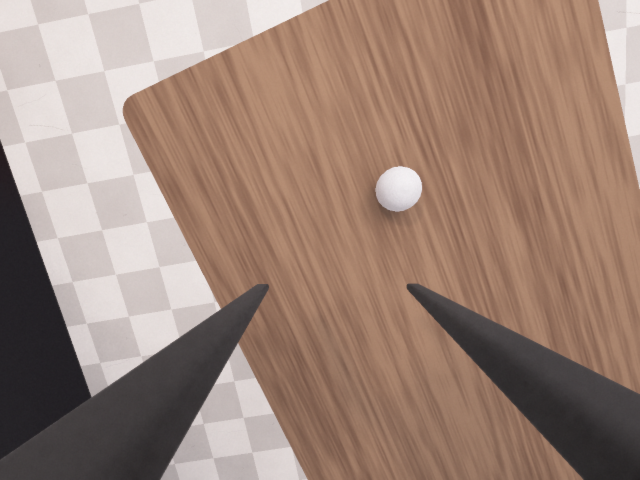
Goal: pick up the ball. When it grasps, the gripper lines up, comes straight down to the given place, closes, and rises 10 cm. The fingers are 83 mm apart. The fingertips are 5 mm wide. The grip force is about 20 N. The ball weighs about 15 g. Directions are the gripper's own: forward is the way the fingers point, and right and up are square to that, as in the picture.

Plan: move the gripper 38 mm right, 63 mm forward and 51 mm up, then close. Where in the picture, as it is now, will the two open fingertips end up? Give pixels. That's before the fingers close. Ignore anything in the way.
[328, 203] and [427, 202]

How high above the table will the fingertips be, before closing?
20 mm

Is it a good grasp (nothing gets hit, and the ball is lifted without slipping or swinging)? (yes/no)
no
